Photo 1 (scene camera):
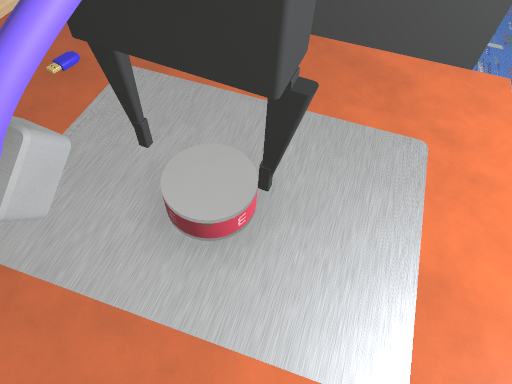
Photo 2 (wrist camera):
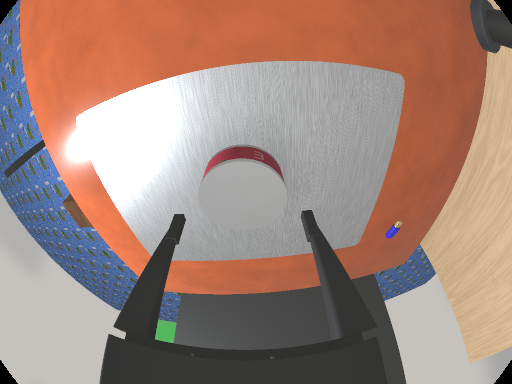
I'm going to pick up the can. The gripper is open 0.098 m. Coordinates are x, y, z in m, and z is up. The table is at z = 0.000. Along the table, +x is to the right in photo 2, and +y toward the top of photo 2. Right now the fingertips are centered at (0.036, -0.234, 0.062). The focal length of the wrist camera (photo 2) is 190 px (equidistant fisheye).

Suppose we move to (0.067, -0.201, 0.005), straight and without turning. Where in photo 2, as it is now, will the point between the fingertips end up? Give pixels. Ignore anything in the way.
(274, 148)

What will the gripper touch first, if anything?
The can

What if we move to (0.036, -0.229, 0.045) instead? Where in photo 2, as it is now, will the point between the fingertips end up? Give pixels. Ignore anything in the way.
(242, 199)

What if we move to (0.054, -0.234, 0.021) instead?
(261, 186)

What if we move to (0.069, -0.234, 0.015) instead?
(276, 182)

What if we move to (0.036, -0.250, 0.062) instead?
(242, 229)

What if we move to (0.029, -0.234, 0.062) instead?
(233, 216)

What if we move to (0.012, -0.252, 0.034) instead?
(219, 210)

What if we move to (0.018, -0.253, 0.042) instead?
(225, 216)
